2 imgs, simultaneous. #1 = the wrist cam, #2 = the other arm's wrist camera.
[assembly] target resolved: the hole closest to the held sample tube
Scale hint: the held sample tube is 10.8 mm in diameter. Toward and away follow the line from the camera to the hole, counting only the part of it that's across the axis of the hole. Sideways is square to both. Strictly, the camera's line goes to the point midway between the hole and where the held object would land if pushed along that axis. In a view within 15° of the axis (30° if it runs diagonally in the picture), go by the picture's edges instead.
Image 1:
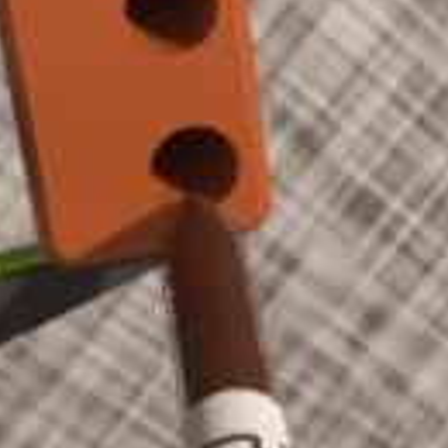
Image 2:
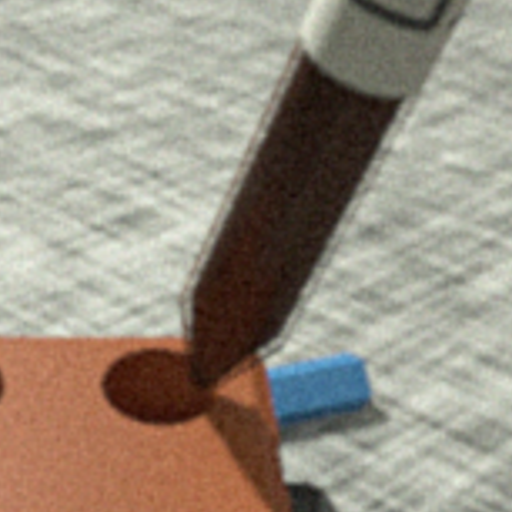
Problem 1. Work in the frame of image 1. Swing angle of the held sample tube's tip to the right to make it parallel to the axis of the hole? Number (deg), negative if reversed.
-8

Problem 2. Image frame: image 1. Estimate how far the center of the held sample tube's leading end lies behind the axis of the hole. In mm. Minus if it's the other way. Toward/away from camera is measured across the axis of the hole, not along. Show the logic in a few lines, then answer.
Image 1: tip at (193,200), hole at (195,168)
Image 2: tip at (199,384), hole at (159,385)
Let g be the gap along the axis, d the offset away from image 1's camera, and s the offset to the right in image 1
s ≈ -1.8 mm
In image 1 it looks 3.5 mm out along the axis: 0.37 g + 0.93 d + 0.01 s = 3.5
In image 2 it looks 0.3 mm out along the axis: 0.75 g + 0.22 d + 0.63 s = 0.3
Solving: g = 0.9 mm, d = 3.4 mm
=> 3.4

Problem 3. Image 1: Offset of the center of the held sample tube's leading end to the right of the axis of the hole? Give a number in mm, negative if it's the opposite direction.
-1.8

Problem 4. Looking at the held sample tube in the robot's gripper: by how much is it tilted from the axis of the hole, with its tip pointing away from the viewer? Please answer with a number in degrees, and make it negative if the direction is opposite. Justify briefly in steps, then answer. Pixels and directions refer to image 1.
Tip at (193,200)
30 mm back along its center line: (222,363)
If it were straight, that would be at (235,298)
The difference has a component of 58.6 px away from the viewer
At about 8.06 px/mm, that's 58.6 / 8.06 = 7.3 mm
Its rear end leans asin(7.3 / 30) = 14° that way, so its tip points toward the viewer
=> -14
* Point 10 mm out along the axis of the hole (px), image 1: (208,197)
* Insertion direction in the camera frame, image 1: [-0.19, -0.40, 0.90]
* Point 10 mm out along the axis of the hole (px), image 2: (164,305)
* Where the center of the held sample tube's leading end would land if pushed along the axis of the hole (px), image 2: (199,392)
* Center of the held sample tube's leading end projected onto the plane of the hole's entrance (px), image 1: (192,198)

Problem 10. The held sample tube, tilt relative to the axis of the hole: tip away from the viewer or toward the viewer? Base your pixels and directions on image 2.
Away

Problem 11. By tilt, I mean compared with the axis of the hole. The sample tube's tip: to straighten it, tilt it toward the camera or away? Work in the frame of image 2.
Toward, by 3°.
